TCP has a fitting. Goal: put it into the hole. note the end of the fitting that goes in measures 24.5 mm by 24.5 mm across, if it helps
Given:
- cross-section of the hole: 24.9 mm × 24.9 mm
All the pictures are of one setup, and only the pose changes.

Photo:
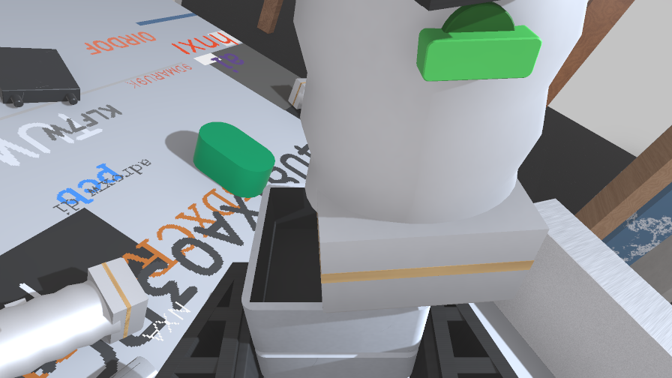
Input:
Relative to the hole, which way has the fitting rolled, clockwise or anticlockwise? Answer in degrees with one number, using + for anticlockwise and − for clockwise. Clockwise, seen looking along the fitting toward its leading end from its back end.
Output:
5
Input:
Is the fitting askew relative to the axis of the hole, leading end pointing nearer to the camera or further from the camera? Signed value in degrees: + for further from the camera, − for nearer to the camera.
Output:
0
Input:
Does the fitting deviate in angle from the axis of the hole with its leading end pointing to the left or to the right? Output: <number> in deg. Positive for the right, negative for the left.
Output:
0
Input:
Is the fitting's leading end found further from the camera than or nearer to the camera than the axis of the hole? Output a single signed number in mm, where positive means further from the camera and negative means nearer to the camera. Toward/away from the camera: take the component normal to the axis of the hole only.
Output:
-3.2
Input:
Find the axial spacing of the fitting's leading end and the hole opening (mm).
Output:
4.2 mm

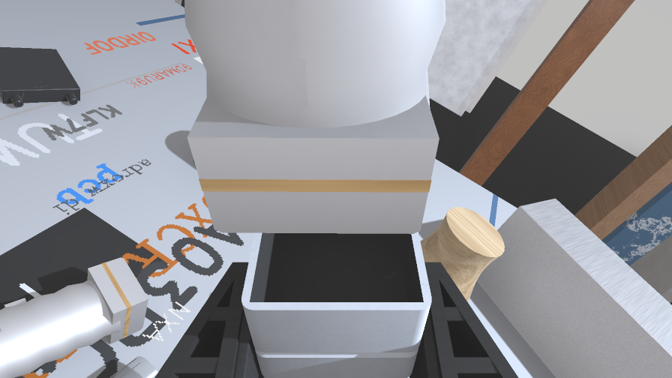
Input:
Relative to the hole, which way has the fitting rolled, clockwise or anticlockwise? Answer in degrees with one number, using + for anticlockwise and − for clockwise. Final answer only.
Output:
0
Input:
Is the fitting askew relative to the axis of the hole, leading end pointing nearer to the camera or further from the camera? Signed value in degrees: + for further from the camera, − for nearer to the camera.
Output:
0
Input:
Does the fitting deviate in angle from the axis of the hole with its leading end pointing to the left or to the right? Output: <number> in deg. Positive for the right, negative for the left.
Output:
0
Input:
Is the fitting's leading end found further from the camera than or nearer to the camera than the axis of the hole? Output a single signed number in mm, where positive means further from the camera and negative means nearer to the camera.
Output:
0.1
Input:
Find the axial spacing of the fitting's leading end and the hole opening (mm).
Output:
13.6 mm

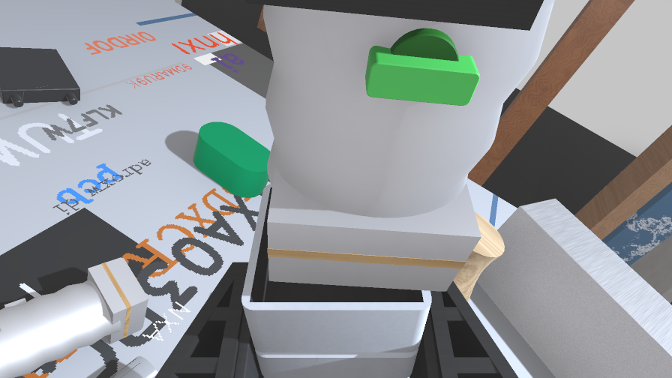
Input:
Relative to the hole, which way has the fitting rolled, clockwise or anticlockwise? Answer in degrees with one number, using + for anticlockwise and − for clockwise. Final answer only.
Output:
0
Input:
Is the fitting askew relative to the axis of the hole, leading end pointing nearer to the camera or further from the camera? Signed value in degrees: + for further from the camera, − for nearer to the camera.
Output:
6
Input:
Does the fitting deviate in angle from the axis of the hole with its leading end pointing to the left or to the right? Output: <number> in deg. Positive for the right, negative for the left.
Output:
-6
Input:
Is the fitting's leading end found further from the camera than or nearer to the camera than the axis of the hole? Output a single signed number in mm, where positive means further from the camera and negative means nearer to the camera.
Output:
0.1
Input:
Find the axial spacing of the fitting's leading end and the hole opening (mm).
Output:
3.9 mm

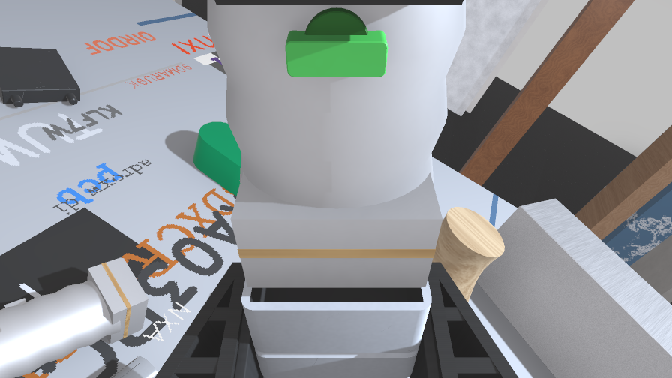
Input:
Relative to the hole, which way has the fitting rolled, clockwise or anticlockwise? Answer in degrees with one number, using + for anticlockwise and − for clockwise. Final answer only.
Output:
0
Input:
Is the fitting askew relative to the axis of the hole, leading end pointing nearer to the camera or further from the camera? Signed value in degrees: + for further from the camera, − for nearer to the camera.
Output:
0
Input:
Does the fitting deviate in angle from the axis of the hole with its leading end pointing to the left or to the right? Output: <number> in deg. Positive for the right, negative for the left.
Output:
0
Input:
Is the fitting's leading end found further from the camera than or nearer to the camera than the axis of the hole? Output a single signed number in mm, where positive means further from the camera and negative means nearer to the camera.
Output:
0.0
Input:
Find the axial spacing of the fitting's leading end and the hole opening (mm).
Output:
2.4 mm

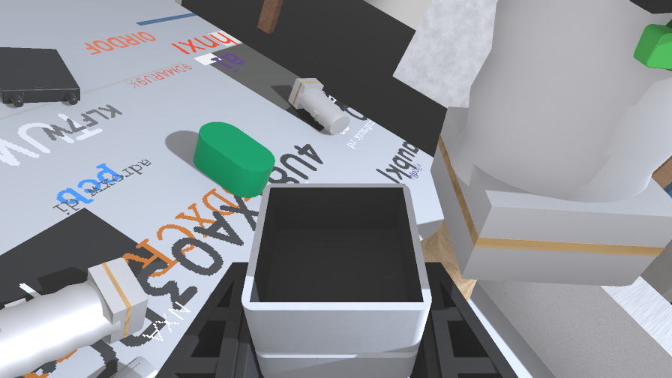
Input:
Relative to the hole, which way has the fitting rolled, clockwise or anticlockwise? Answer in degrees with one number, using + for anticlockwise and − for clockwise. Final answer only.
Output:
0
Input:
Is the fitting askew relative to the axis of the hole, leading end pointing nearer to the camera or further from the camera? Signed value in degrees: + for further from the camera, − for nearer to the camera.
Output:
-3
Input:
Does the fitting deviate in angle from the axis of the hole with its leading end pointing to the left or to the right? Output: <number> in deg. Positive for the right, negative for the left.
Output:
-4
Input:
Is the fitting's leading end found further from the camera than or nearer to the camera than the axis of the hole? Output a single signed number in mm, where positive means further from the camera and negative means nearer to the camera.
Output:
10.0
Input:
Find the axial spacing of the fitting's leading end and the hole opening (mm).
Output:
1.6 mm

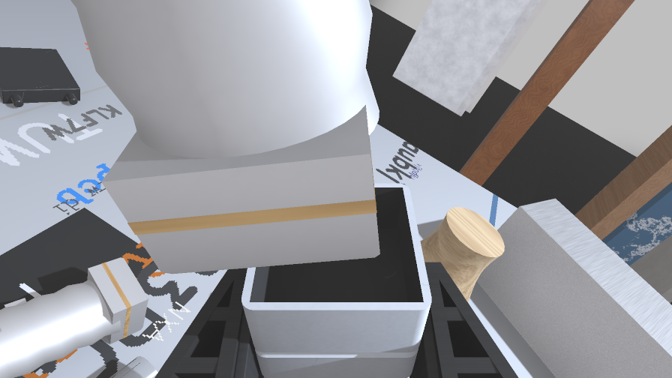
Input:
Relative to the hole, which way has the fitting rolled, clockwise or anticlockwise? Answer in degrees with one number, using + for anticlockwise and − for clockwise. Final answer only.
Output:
0
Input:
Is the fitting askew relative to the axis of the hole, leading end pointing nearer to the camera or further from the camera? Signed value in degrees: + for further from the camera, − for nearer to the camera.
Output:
-2
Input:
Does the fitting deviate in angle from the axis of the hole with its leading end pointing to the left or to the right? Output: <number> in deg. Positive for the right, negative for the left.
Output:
7
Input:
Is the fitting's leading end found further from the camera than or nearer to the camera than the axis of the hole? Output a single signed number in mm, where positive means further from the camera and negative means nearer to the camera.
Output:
-4.4
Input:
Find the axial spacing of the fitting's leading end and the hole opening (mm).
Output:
13.6 mm

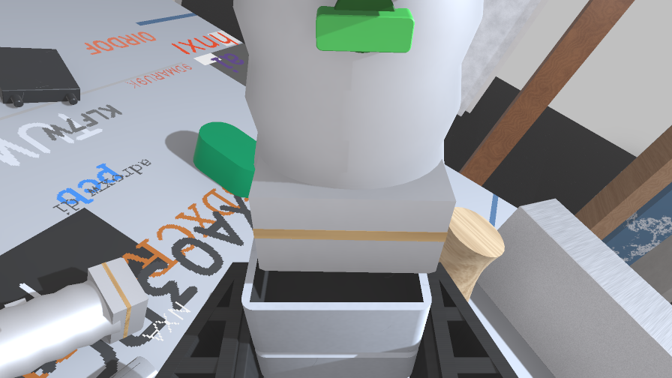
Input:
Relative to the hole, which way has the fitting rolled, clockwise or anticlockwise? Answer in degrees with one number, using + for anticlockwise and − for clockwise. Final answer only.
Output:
0
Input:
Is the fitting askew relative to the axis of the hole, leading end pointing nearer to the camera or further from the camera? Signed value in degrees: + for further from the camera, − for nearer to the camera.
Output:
-1
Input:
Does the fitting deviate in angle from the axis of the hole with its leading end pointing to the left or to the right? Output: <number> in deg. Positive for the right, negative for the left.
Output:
-1
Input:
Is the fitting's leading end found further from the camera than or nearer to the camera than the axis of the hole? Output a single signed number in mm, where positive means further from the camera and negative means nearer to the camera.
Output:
1.9
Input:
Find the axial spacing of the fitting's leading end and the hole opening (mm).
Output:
3.2 mm

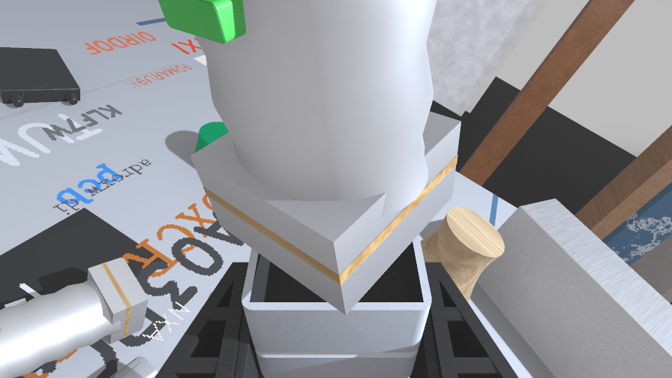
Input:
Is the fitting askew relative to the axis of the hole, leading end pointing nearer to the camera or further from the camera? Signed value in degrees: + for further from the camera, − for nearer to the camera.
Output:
1
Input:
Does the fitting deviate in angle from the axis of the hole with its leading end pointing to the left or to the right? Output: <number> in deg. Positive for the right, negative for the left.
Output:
6
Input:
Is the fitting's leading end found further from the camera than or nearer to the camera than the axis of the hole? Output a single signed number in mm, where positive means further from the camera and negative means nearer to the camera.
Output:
-2.1
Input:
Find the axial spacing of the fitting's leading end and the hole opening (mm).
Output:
6.8 mm
